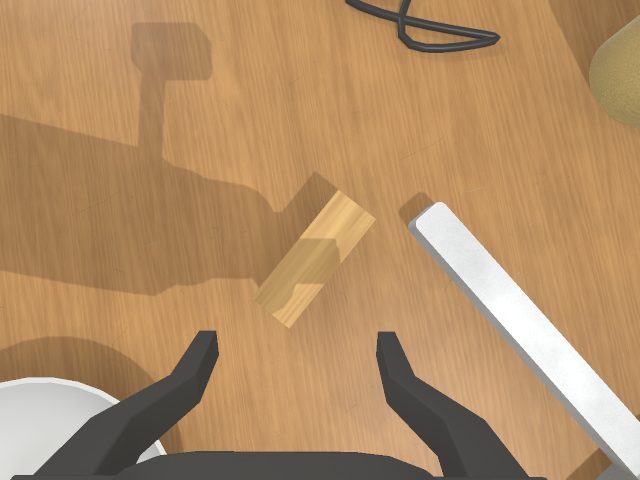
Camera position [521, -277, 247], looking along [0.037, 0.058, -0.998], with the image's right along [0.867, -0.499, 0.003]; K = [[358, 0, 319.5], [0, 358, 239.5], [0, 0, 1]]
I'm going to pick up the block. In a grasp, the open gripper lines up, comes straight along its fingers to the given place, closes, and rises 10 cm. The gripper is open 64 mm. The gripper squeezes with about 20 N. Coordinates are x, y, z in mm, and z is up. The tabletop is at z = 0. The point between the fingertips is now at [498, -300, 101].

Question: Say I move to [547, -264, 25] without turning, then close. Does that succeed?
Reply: Yes.

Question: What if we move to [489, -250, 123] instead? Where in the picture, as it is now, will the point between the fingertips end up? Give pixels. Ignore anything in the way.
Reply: [200, 243]

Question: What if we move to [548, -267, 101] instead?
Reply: [362, 211]

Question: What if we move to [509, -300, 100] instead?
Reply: [319, 330]

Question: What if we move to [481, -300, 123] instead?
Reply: [249, 384]

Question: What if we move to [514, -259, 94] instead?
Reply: [282, 237]

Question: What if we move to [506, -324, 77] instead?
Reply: [341, 370]

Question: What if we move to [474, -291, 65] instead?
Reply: [251, 336]
